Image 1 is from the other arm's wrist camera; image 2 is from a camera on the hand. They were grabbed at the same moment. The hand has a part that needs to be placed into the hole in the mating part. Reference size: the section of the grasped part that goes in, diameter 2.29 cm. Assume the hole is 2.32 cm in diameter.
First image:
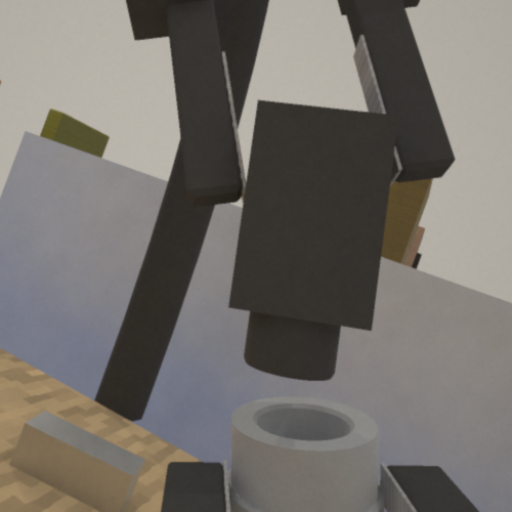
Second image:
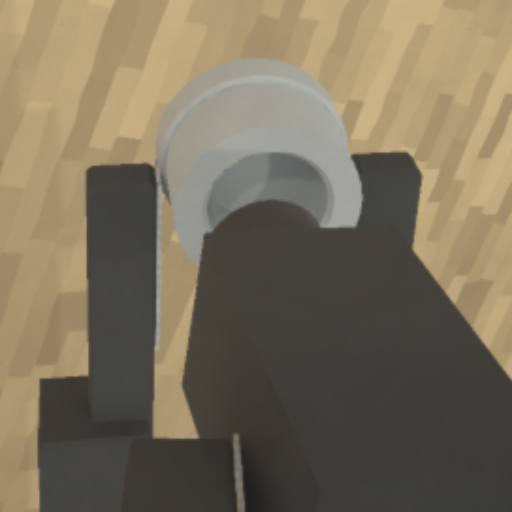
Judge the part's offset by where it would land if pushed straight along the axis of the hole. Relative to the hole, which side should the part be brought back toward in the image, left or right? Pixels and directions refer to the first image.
Right

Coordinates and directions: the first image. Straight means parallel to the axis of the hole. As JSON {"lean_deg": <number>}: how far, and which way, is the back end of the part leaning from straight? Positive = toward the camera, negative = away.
{"lean_deg": -4}

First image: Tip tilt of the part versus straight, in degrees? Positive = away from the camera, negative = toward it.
-4°

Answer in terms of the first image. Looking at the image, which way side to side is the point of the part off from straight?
Left
